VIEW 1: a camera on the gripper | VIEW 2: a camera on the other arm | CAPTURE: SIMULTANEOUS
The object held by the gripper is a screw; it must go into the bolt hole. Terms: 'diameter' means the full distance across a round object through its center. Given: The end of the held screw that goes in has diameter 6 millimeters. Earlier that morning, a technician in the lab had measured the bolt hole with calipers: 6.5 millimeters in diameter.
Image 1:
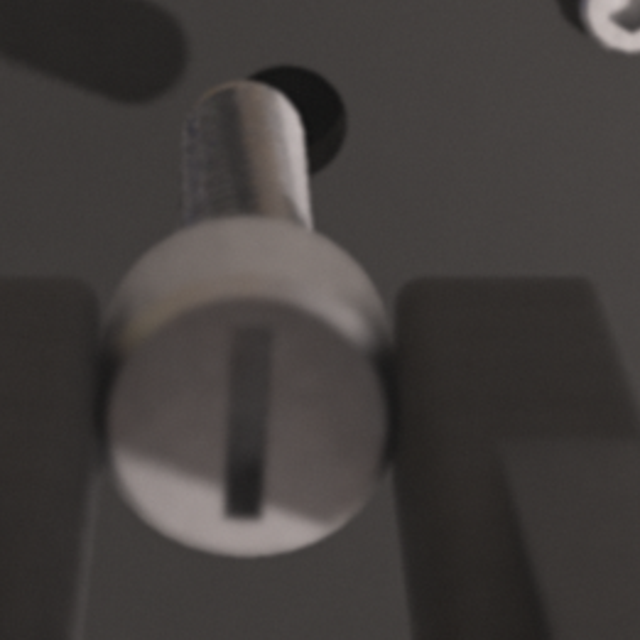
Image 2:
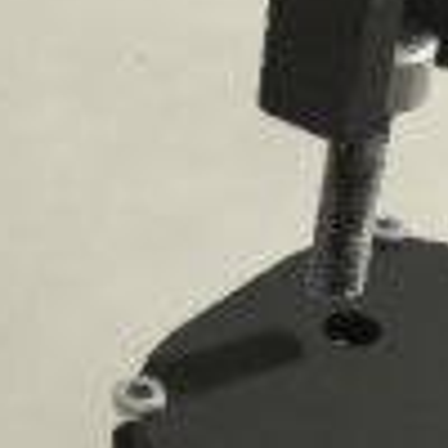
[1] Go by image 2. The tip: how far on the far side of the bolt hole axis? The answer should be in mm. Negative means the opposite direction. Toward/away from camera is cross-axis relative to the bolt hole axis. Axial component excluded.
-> -1.2
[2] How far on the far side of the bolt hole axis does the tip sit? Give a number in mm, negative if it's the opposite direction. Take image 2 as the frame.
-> -1.2
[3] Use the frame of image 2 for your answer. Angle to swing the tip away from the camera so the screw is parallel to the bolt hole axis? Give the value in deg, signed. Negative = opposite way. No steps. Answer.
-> 0
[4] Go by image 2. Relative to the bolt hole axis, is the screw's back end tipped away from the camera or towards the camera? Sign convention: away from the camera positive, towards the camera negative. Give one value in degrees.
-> 0
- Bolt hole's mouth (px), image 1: [286, 123]
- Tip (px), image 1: [242, 134]
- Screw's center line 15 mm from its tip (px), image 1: [244, 262]
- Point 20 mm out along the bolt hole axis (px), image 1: [294, 290]
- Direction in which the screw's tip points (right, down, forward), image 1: [-0.01, -0.21, 0.98]
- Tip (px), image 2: [334, 286]
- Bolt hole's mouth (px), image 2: [351, 328]
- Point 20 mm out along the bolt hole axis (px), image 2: [380, 167]
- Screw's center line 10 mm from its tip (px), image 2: [347, 204]
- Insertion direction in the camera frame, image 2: [-0.09, 0.79, 0.61]
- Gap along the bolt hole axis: 5.9 mm
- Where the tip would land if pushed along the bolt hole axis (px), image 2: [327, 331]
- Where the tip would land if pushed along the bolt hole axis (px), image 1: [242, 93]
